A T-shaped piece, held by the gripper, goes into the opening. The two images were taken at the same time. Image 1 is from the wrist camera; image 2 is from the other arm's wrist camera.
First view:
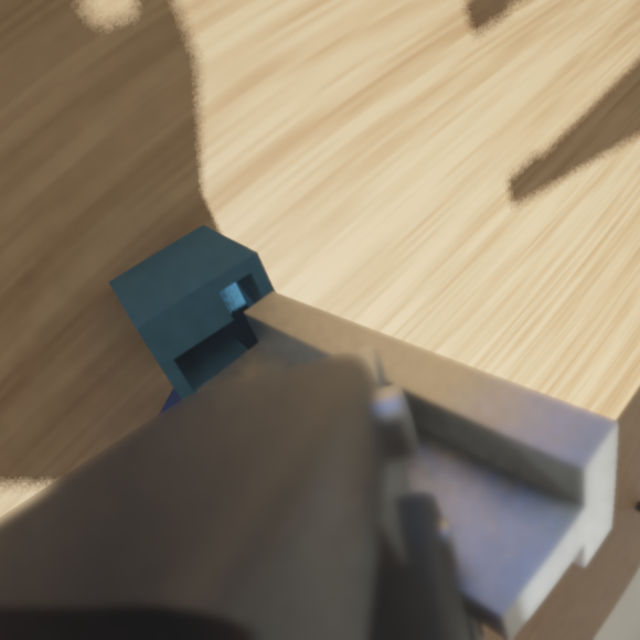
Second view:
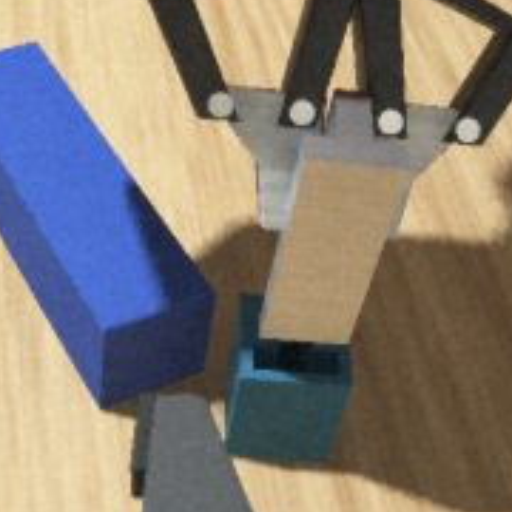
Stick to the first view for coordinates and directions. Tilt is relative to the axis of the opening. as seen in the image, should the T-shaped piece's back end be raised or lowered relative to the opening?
it should be lowered.
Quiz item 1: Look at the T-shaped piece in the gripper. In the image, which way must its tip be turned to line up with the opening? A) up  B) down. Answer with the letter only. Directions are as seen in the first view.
A
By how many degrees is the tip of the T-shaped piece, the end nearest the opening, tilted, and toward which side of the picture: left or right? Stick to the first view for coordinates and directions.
7° to the left
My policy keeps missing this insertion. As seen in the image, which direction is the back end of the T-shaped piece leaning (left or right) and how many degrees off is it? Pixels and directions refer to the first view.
Right, 7 degrees
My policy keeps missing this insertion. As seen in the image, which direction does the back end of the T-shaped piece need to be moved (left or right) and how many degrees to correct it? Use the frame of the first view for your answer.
Left, 7 degrees
